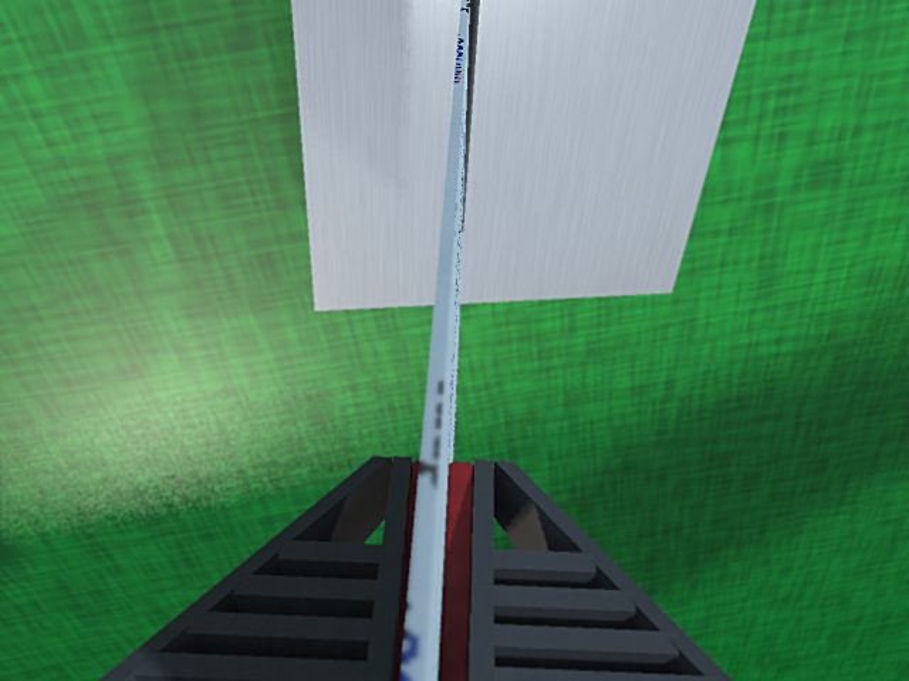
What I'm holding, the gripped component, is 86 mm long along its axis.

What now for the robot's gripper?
Tilt the gripped component's back end 8 degrees to the right and 8 degrees away from the viewer, pivoting on its tip. Shift the gripped component 5.1 mm to the right and 2.5 mm away from the viewer. Then guide it straight in.
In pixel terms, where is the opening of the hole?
(467, 91)
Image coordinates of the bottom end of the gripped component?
(459, 202)
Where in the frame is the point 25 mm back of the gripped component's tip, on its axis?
(453, 315)
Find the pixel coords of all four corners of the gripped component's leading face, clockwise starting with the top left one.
(461, 3), (469, 3), (458, 354), (452, 354)
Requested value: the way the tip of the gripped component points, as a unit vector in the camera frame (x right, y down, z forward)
[0.03, -0.61, 0.79]
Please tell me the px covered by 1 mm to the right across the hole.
6.4
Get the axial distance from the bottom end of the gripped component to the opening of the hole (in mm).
30.9
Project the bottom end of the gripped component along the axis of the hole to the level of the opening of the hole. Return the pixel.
(432, 86)
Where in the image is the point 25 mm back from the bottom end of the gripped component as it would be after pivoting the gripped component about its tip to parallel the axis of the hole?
(490, 332)
